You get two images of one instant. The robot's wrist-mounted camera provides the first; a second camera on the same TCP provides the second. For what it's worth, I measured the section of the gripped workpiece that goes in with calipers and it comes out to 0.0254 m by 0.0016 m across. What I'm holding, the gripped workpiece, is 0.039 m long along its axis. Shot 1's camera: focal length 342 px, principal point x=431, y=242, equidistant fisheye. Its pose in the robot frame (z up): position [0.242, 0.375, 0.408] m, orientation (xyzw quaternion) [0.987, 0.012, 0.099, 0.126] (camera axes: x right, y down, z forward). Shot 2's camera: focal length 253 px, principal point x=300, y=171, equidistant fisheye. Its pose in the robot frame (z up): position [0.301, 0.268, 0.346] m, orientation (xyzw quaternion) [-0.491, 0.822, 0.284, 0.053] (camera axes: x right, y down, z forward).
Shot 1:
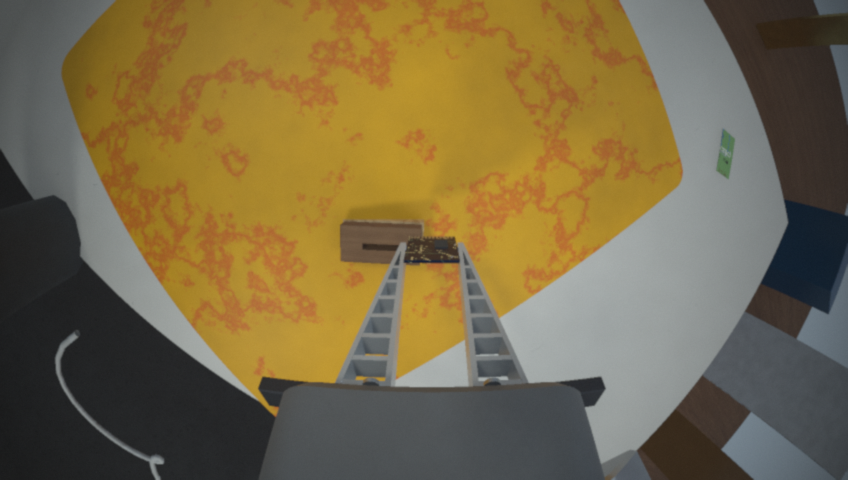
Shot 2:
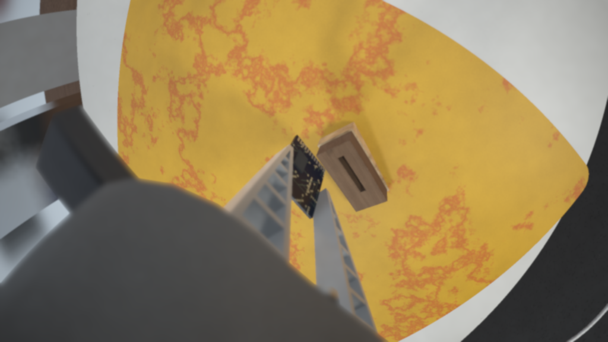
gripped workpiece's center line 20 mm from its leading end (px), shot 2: x=302, y=174
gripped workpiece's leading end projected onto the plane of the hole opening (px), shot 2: x=314, y=145
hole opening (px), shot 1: x=385, y=247
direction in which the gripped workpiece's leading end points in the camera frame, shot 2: [0.22, -0.55, 0.80]
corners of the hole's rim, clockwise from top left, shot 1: x=362, y=243, x=408, y=245, x=408, y=251, x=362, y=249

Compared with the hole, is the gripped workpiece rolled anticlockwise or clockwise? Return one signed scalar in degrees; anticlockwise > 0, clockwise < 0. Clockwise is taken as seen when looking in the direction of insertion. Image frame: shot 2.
3
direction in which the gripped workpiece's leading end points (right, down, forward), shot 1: [0.00, -0.29, 0.96]
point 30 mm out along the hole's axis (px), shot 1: x=377, y=263
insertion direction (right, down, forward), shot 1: [0.00, -0.25, 0.97]
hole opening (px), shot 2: x=352, y=175

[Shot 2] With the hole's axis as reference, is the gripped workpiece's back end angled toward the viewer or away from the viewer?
toward

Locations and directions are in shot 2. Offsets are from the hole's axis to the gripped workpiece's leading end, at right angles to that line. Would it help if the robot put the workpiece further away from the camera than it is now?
Yes

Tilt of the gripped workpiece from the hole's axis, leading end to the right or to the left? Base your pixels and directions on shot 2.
left

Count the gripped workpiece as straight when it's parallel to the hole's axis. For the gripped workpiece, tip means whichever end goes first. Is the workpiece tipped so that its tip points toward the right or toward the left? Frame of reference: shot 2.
Its tip points toward the left.
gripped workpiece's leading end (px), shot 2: x=310, y=153
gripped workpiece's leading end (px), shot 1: x=432, y=237
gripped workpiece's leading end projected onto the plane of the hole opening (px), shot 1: x=432, y=234

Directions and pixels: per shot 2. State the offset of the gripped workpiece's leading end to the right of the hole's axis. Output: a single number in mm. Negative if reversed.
-25.9

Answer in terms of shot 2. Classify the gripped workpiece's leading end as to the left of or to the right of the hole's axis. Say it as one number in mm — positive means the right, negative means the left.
-25.9
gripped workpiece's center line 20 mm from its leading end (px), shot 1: x=431, y=248
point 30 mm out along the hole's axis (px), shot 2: x=346, y=210

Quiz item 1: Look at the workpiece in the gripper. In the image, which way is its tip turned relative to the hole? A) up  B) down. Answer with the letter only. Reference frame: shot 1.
A

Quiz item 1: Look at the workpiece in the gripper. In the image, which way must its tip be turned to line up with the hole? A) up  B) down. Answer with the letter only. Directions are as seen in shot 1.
B
